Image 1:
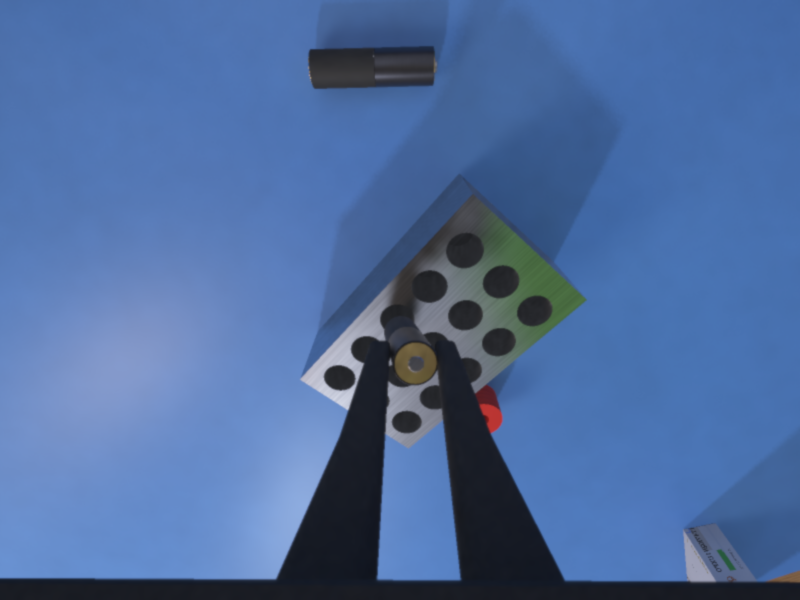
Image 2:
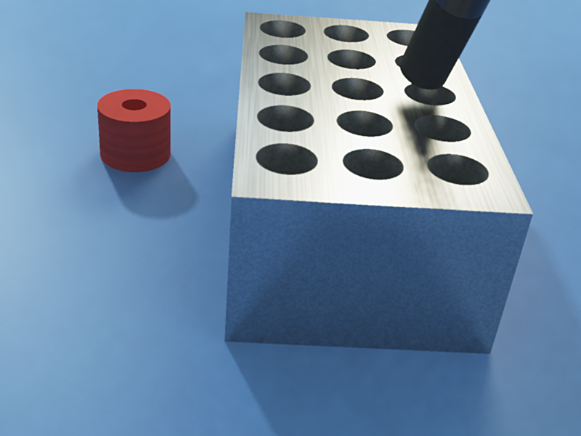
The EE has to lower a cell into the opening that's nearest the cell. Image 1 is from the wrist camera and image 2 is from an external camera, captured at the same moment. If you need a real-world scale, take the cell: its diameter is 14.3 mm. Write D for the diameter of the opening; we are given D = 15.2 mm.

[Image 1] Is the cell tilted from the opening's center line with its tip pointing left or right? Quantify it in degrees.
5° left
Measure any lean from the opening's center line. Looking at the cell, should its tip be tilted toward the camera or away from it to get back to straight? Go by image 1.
toward
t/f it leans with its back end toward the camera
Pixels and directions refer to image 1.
true
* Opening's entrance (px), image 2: (430, 93)
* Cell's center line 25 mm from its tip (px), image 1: (406, 345)
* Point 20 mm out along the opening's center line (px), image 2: (443, 27)
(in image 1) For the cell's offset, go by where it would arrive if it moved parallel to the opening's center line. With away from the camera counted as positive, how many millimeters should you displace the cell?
-2.8 mm
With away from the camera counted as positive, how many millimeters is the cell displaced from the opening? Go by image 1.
2.8 mm
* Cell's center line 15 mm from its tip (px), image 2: (442, 32)
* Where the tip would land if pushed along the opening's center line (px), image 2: (419, 91)
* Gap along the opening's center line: 5.9 mm
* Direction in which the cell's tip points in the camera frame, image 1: [-0.09, -0.11, 0.99]
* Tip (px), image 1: (400, 332)
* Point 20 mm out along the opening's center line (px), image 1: (396, 344)
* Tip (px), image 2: (422, 72)
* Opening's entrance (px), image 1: (397, 319)
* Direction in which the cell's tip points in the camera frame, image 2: [-0.23, 0.57, 0.79]
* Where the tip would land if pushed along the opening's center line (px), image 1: (400, 325)
